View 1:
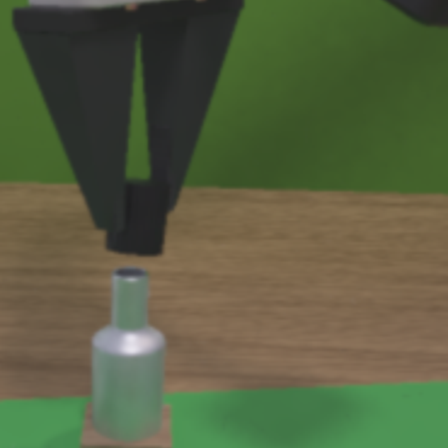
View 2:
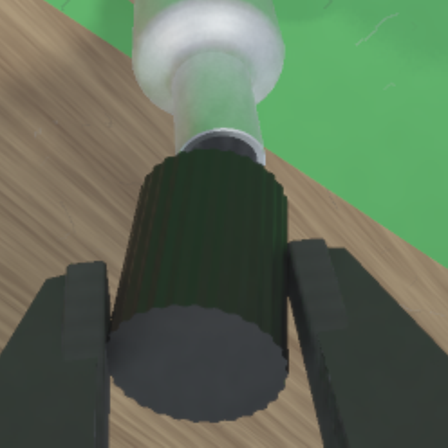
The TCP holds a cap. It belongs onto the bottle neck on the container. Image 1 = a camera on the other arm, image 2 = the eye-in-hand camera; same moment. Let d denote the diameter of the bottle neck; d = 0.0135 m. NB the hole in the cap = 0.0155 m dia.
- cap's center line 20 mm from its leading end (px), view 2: [198, 336]
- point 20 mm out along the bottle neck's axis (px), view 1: [131, 217]
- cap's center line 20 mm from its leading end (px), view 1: [140, 192]
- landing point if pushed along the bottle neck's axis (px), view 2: [209, 165]
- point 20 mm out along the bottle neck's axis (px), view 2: [233, 277]
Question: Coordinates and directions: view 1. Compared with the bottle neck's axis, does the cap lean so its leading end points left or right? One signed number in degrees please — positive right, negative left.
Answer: -5
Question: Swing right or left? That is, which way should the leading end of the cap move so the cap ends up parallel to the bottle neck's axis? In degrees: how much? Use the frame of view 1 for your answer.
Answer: right, 5 deg
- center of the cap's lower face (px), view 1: [133, 250]
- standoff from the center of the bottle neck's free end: 0.8 cm
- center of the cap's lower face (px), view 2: [213, 204]
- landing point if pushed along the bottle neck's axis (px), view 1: [133, 271]
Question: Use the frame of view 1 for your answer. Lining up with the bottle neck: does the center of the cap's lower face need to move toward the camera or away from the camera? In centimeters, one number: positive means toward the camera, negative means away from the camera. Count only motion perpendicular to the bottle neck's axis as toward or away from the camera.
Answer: 0.1
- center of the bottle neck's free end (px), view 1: [130, 272]
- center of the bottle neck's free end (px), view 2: [221, 164]
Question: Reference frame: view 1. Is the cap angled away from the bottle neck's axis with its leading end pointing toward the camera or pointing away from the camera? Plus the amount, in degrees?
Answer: toward, 8 deg
